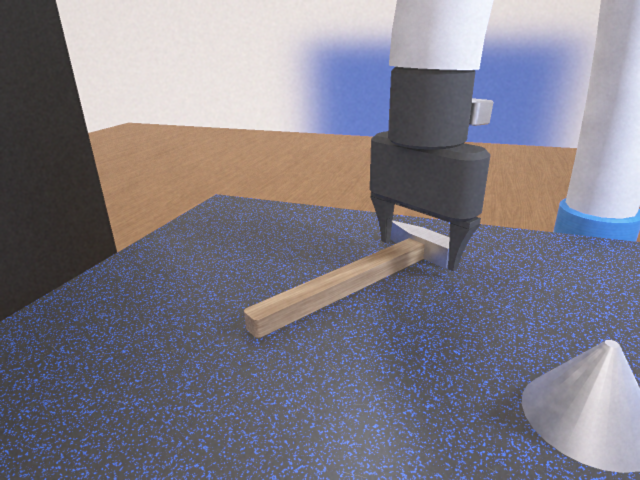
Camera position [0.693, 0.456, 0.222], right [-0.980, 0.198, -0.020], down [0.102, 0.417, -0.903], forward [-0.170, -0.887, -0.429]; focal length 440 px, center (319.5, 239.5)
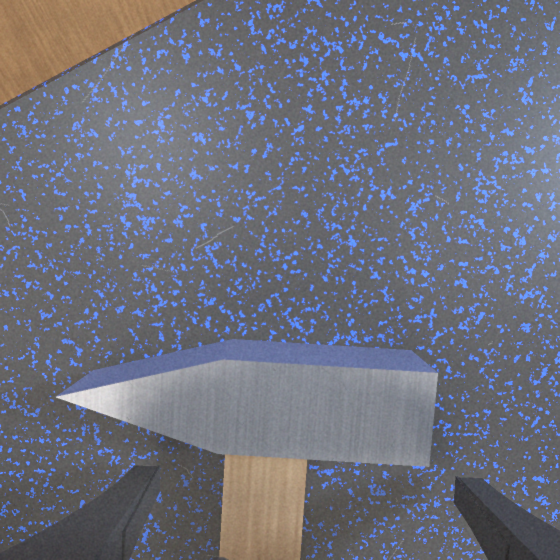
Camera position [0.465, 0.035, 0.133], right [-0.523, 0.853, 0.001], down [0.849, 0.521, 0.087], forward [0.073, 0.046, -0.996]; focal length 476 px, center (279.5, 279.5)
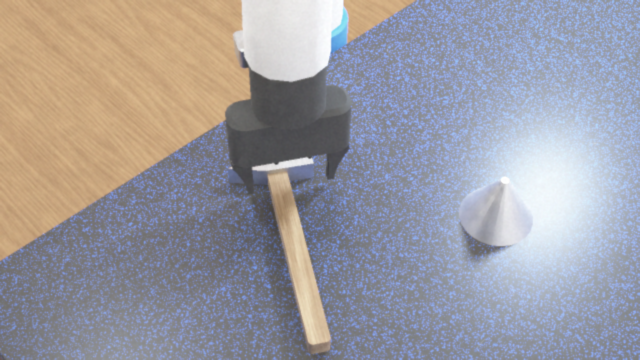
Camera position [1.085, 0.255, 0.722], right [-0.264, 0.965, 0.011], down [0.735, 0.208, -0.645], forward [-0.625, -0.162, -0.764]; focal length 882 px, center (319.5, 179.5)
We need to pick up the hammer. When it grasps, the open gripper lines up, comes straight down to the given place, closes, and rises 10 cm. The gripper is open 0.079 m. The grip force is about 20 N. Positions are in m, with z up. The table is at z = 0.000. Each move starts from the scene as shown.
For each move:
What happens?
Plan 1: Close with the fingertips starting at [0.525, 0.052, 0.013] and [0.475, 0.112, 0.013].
It's held firmly, and lifts cleanly.
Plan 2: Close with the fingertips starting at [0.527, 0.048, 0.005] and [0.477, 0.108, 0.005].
It's held firmly, and lifts cleanly.
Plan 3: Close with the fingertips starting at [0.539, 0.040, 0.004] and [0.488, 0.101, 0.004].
It's held firmly, and lifts cleanly.
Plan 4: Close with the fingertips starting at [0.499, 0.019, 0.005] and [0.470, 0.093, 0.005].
A finger catches its edge, and pushes it aside.
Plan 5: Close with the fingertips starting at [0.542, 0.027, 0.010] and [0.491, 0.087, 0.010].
A finger hits the hammer on the way in.
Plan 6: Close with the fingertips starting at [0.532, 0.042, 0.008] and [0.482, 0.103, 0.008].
It's held firmly, and lifts cleanly.
